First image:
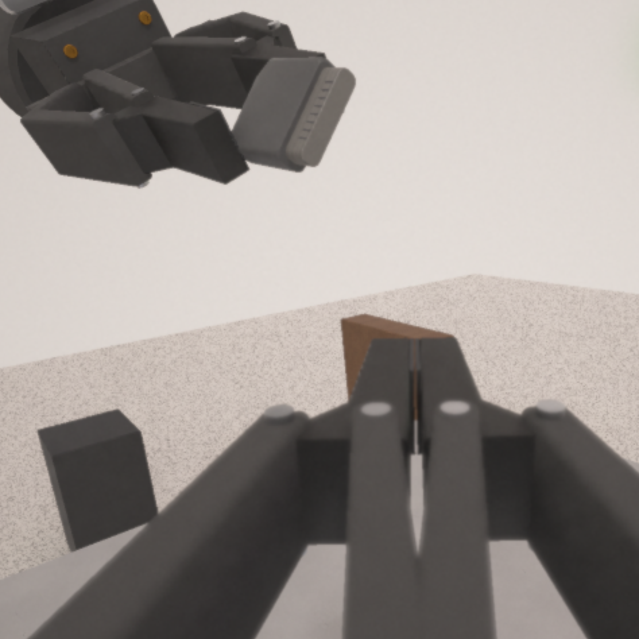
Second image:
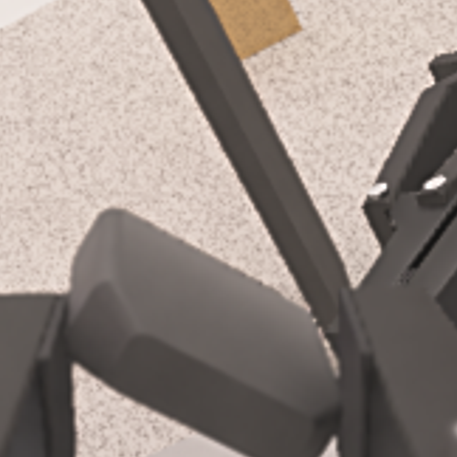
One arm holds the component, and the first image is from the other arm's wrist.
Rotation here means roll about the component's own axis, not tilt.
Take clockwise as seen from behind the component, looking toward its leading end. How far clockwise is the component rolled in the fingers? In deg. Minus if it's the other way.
31
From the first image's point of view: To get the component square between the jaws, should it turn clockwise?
Yes
